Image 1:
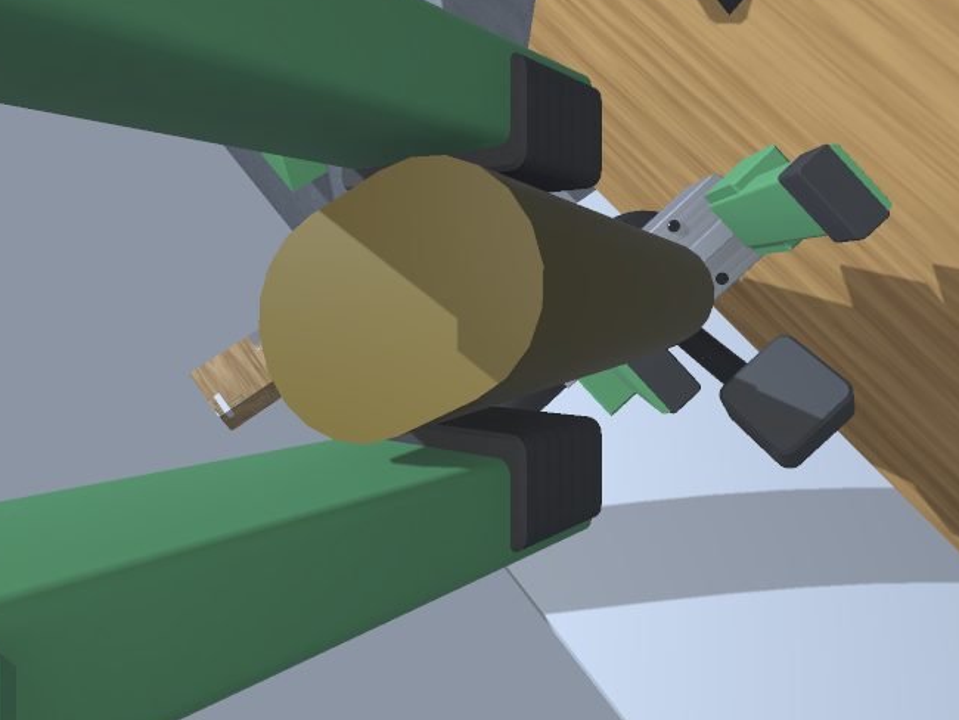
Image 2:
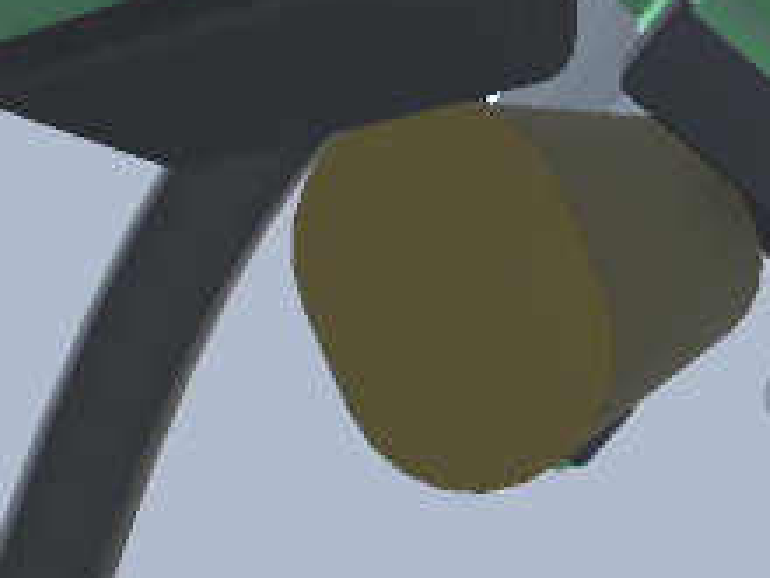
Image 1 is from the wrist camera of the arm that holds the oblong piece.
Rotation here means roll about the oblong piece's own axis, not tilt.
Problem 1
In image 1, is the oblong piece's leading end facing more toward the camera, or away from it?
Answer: away

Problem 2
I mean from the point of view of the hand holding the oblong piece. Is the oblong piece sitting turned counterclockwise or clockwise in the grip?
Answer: counterclockwise

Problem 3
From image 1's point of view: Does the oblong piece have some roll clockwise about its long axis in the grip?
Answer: no

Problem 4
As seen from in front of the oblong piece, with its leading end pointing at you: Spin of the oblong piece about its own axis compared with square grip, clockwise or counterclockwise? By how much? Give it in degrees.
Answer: 25° clockwise

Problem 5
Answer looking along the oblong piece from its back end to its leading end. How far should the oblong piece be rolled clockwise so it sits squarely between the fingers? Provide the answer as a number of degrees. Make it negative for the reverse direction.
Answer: 25
